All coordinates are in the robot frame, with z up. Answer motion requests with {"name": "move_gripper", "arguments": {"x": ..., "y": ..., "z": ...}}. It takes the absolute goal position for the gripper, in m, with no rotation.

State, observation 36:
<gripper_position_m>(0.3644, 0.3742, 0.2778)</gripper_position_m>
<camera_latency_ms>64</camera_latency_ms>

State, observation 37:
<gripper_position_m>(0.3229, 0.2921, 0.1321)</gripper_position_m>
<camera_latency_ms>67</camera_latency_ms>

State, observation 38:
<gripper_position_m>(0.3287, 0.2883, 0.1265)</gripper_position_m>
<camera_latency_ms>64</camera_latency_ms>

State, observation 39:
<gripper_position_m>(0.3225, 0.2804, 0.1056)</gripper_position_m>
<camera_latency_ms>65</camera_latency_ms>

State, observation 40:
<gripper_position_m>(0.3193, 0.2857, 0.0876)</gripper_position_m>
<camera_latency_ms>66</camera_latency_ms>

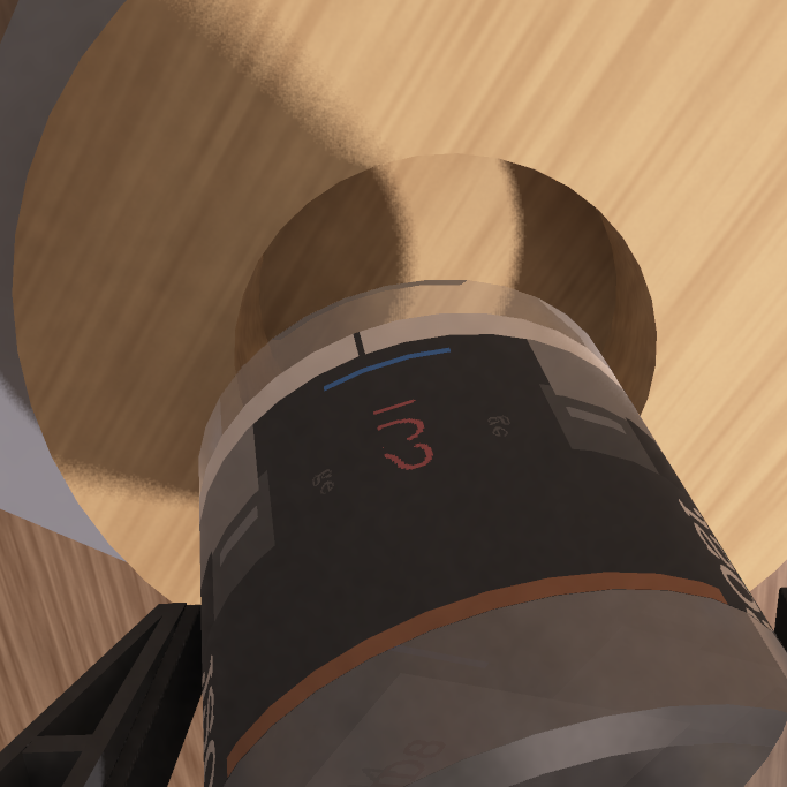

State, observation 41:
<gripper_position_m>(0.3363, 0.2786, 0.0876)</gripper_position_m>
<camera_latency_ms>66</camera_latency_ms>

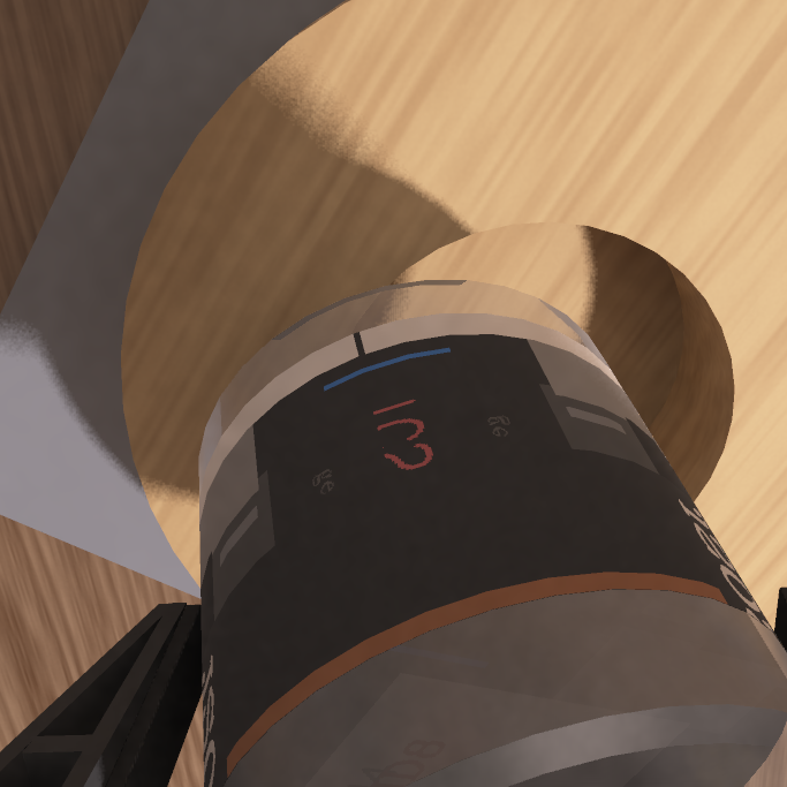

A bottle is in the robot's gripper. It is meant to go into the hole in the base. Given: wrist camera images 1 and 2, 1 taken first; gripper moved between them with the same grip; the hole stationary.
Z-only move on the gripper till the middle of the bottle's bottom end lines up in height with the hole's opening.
{"name": "move_gripper", "arguments": {"x": 0.3363, "y": 0.2786, "z": 0.0693}}

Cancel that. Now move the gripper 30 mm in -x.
{"name": "move_gripper", "arguments": {"x": 0.3063, "y": 0.2786, "z": 0.0876}}
